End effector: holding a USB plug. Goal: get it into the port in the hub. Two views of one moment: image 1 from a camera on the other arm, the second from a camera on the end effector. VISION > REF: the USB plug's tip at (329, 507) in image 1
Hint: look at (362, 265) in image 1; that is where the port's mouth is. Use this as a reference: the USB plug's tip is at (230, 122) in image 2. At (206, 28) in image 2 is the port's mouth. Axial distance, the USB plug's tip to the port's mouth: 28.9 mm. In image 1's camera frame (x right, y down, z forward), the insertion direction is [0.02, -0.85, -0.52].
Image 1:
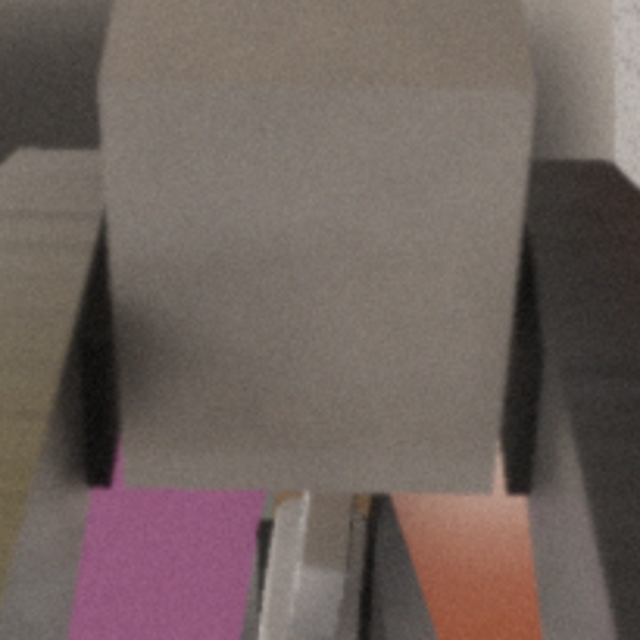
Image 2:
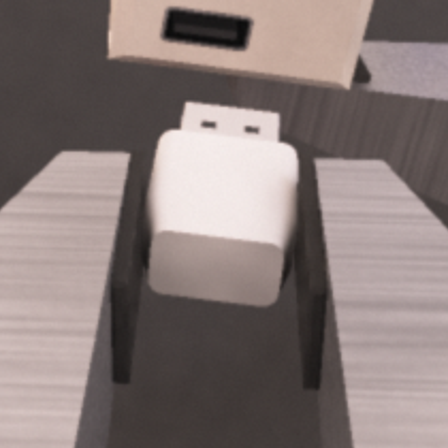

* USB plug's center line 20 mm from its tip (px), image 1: (308, 616)
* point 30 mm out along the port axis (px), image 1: (352, 504)
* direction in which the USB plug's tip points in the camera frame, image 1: [0.10, -0.77, -0.63]
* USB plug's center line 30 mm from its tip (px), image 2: (216, 254)
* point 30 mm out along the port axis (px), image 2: (218, 140)
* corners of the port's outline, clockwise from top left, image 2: (168, 8), (250, 19), (244, 48), (163, 38)
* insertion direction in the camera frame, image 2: [-0.05, -0.43, 0.90]
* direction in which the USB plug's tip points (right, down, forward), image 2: [0.06, -0.33, 0.94]
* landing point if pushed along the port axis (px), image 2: (217, 17)
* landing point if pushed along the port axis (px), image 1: (336, 275)
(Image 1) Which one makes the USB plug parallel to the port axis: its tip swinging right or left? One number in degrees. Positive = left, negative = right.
5.1
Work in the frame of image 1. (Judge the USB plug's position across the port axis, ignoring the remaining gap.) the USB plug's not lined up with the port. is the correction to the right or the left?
to the right
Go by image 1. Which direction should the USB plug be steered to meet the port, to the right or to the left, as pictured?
It should be steered to the right.
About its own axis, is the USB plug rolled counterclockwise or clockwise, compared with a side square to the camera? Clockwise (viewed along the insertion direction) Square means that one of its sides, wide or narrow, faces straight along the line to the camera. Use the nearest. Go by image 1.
clockwise
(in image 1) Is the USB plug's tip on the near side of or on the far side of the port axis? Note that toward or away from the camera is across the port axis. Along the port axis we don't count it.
near side
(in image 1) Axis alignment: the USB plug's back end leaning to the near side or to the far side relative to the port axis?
far side
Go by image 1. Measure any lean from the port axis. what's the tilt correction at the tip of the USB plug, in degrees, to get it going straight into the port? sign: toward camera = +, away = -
-7.5°
